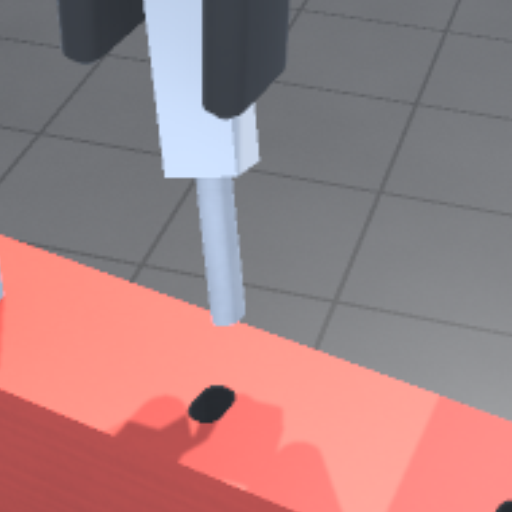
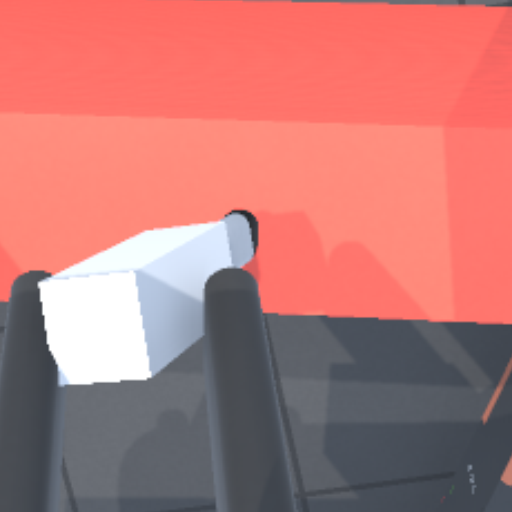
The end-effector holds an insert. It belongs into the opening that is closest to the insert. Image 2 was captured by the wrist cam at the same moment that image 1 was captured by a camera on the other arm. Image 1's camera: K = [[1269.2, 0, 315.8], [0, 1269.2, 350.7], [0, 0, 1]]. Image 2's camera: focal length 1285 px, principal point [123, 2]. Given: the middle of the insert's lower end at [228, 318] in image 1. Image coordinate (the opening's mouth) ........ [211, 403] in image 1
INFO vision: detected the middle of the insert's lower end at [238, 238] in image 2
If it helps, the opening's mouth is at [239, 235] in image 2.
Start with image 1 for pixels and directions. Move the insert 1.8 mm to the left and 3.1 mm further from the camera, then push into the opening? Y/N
No. That move goes the wrong way. Tilt the insert's rear end 5 degrees to the right and 21 degrees nearer to the camera, pivoting on its tip. Turn it 13 degrees clockwise, as seen from its rear end. Move the insert 1.8 mm to the left and 3.1 mm nearer to the camera. Then guide it straight in.
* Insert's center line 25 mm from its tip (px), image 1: [200, 48]
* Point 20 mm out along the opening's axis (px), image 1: [206, 234]
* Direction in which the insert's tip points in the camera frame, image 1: [0.08, 0.94, 0.34]
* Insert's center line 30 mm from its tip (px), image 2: [124, 310]
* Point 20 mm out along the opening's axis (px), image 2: [237, 344]
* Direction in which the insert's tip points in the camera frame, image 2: [0.35, 0.01, 0.94]
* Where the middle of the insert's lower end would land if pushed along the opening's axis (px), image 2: [239, 201]
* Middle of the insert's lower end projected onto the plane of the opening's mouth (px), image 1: [230, 381]
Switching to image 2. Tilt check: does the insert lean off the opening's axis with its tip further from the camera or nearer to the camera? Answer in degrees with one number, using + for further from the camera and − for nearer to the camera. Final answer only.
16
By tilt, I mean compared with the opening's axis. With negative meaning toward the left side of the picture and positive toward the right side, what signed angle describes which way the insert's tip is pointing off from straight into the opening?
+15°
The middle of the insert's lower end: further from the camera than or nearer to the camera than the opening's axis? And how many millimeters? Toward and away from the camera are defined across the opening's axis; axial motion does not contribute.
Nearer, 3.6 mm
